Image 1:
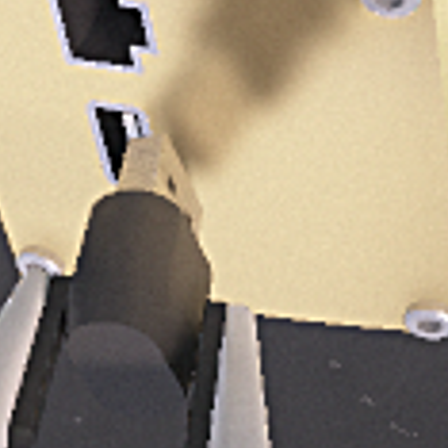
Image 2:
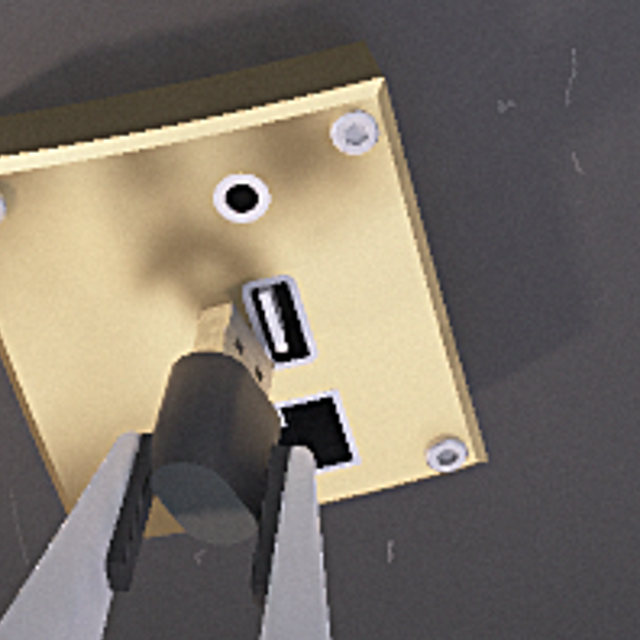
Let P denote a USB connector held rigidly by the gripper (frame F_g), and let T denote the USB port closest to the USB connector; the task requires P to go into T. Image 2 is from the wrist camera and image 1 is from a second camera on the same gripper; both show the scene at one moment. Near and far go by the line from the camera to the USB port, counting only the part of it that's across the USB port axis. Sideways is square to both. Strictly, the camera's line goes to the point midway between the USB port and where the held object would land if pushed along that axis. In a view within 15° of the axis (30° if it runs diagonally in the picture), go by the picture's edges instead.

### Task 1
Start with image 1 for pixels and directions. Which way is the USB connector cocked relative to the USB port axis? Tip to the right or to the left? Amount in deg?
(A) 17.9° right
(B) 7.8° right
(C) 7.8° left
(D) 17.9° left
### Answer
C

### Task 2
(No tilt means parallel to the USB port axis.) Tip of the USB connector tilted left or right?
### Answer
Left

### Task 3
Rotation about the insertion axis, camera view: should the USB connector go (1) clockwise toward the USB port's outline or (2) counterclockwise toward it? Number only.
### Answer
1

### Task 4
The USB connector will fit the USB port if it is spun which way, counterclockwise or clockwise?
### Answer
clockwise

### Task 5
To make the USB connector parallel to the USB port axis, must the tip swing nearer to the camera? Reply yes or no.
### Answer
yes

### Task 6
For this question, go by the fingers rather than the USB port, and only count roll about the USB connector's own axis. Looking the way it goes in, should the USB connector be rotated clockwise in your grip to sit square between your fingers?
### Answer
Yes
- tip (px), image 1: [166, 174]
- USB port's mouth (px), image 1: [125, 147]
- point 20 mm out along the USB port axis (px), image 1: [60, 272]
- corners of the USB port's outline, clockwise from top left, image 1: [93, 106], [137, 112], [156, 187], [114, 180]
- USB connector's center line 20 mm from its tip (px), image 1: [141, 293]
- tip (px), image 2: [238, 338]
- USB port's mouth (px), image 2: [280, 323]
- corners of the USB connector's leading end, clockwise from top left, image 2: [201, 309], [232, 301], [275, 364], [244, 373]
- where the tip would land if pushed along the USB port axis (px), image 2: [237, 328]
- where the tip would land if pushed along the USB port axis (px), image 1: [173, 158]

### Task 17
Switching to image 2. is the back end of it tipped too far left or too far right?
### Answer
left

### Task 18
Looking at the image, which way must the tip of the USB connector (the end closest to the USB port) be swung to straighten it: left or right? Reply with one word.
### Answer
left

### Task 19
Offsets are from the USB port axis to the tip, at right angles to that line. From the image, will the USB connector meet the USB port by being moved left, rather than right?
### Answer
No

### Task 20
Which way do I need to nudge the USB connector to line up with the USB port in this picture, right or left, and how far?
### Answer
Right, 5.6 mm
